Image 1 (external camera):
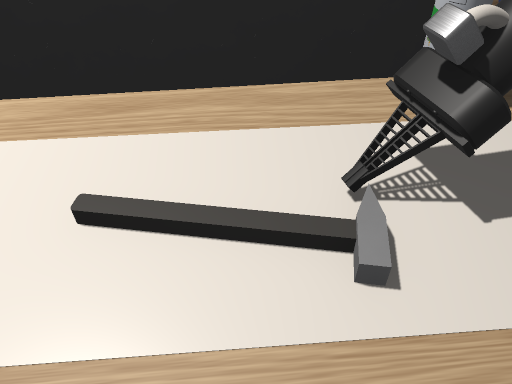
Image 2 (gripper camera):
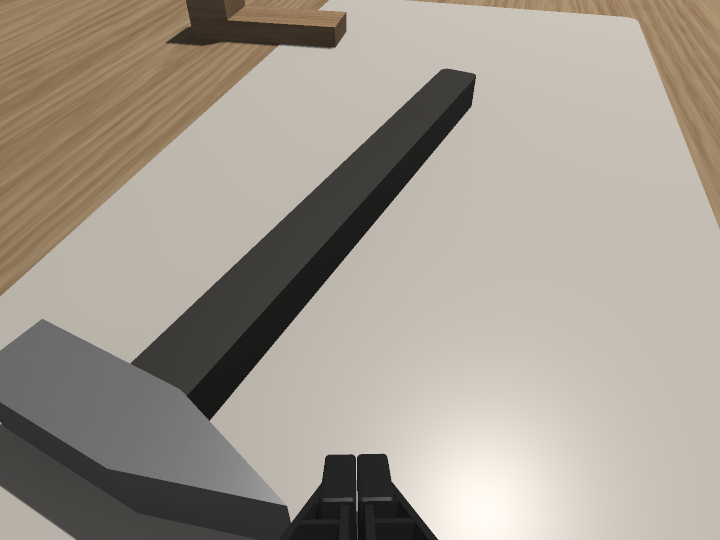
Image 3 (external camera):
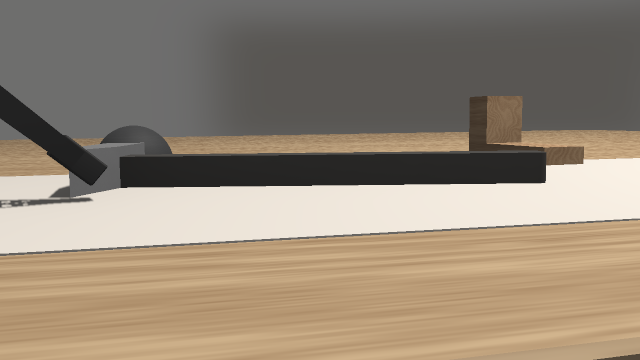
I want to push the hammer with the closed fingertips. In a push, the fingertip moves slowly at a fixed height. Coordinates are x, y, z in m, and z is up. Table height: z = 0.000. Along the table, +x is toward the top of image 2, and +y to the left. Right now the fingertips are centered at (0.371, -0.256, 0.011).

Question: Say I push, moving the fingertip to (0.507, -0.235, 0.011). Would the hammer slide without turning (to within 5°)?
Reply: No.

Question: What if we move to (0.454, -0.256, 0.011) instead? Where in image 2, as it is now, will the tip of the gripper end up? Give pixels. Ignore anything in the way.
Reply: (357, 246)

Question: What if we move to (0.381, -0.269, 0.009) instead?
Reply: (412, 445)
